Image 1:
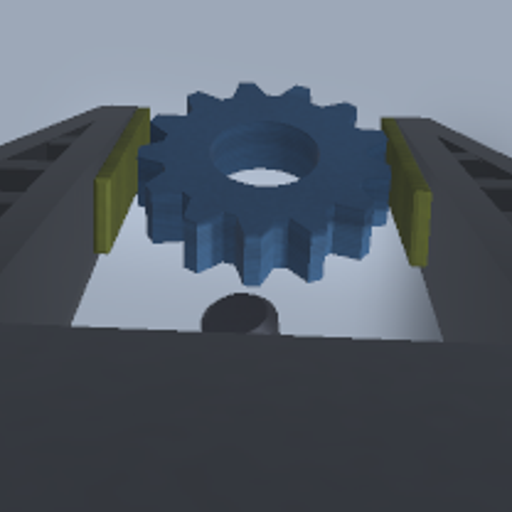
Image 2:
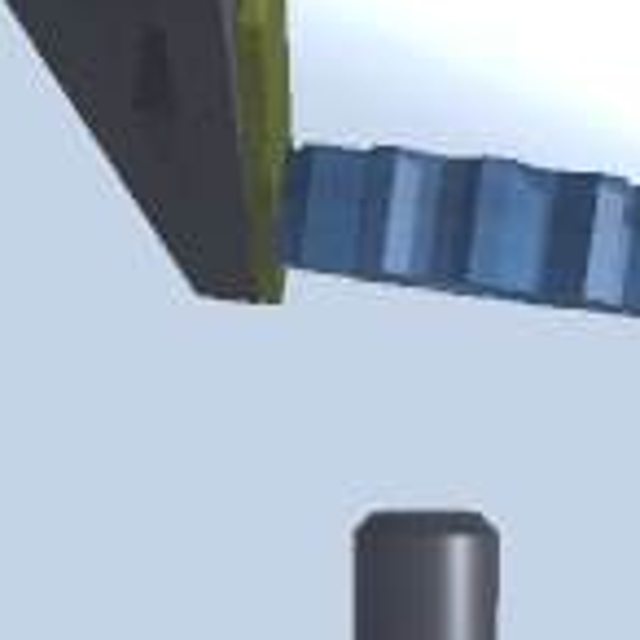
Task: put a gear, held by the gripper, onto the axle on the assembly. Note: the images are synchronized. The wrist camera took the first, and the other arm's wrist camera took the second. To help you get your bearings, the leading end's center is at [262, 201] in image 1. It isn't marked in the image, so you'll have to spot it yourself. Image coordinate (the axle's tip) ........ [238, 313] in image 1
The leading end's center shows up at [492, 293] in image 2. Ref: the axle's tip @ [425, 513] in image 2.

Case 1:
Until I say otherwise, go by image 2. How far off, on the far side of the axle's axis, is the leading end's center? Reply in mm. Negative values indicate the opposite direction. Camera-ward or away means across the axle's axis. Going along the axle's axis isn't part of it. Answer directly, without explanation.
4

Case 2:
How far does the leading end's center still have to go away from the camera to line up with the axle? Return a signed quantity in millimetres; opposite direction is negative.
-4

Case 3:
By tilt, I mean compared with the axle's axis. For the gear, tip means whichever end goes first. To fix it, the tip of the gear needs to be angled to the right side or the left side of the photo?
It needs to be angled to the right side.

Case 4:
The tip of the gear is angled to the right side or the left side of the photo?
It is angled to the left side.

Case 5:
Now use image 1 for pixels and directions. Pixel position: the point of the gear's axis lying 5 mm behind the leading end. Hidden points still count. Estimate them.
[264, 168]

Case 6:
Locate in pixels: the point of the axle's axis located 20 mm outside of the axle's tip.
[219, 188]

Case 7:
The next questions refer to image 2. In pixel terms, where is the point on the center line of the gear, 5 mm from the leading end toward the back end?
[502, 217]

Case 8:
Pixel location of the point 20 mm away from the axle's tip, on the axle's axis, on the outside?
[425, 205]

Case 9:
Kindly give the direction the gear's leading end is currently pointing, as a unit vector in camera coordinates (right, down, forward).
[-0.13, 0.97, 0.18]

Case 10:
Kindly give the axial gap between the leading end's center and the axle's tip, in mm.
15 mm

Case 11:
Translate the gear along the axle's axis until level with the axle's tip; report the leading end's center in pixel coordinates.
[490, 509]

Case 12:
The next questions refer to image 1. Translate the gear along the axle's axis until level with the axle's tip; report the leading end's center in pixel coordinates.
[274, 289]
